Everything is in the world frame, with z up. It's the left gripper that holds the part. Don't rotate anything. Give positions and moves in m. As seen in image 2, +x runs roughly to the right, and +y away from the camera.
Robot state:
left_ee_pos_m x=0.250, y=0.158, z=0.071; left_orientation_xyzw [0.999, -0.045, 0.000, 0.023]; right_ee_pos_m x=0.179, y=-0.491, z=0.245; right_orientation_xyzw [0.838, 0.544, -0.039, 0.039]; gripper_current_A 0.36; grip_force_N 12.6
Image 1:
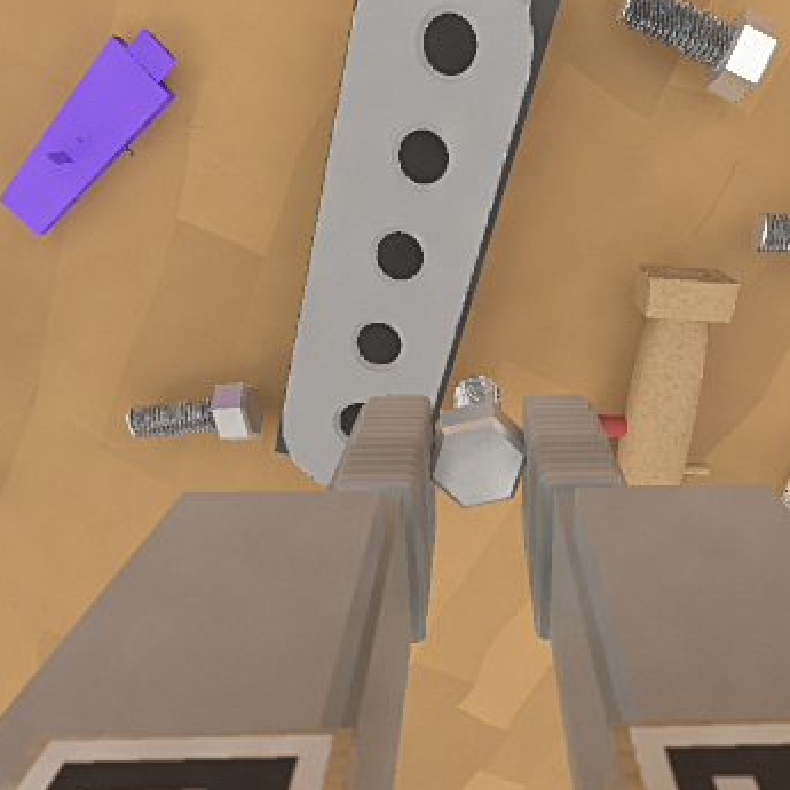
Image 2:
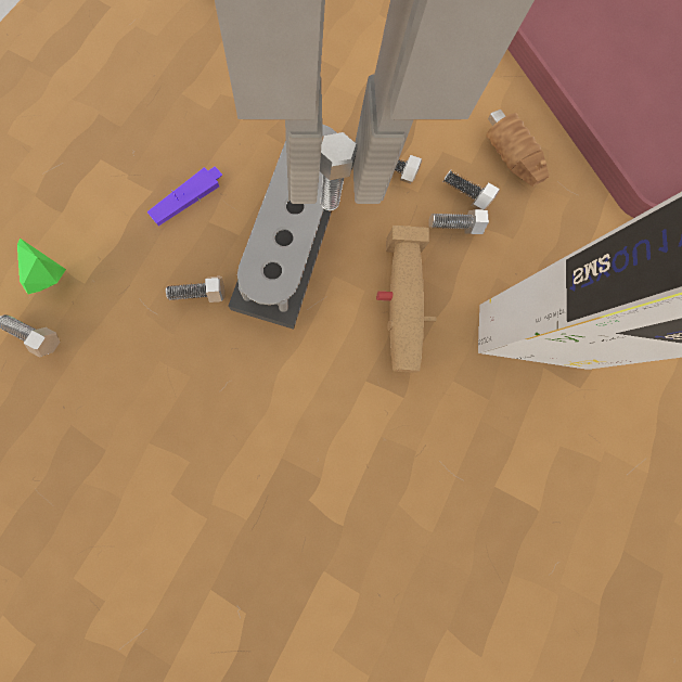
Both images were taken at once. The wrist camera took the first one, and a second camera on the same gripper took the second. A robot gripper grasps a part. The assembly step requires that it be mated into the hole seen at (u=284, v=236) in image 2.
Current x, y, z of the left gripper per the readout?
x=0.250, y=0.158, z=0.071
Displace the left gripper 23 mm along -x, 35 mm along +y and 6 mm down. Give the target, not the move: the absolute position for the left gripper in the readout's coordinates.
x=0.227, y=0.193, z=0.065
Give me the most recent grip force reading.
12.6 N
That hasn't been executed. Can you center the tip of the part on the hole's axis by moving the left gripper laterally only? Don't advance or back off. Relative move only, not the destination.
x=-0.020, y=0.002, z=0.000
